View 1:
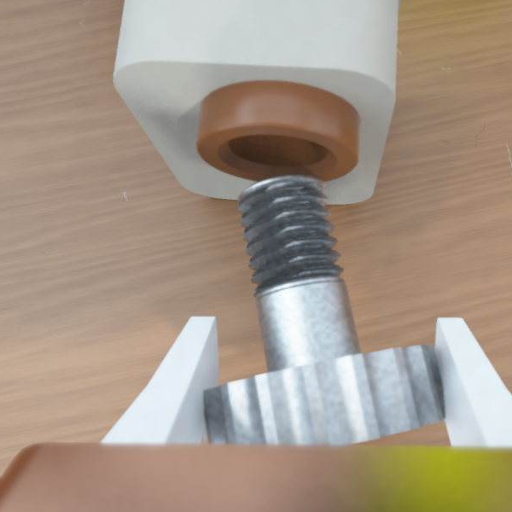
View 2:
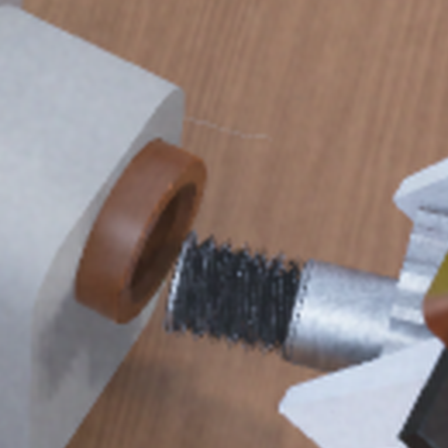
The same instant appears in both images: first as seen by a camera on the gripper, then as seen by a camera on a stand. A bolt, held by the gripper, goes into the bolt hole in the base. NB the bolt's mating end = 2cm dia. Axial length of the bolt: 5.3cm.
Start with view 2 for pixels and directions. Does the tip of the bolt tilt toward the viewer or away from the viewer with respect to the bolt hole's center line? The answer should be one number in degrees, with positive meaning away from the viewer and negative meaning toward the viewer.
-7
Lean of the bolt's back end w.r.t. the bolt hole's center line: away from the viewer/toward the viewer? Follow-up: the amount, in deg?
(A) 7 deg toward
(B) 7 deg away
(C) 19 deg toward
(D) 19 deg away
B
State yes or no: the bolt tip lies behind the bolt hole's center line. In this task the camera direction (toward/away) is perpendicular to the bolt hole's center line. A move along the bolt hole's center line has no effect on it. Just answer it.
Yes
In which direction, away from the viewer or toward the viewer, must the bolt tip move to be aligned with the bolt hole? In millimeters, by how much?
Toward, 9 mm
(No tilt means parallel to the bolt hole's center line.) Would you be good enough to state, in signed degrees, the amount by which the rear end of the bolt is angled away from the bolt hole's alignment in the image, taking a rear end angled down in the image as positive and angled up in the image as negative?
-13°
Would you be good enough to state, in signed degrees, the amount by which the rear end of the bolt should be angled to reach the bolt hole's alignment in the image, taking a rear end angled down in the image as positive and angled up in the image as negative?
+13°
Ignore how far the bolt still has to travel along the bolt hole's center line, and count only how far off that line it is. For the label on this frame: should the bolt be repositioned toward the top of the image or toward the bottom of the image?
Top
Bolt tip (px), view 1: (280, 190)
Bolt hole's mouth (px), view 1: (277, 158)
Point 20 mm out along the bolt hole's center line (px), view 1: (270, 254)
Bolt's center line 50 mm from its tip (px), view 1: (326, 424)
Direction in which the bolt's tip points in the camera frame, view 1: [-0.20, -0.95, 0.25]
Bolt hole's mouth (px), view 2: (162, 243)
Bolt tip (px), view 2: (176, 281)
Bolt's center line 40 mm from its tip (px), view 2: (392, 333)
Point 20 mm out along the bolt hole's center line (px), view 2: (261, 292)
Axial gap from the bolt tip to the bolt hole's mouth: 3 mm
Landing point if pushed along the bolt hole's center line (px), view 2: (160, 272)
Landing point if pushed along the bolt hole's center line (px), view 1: (281, 176)
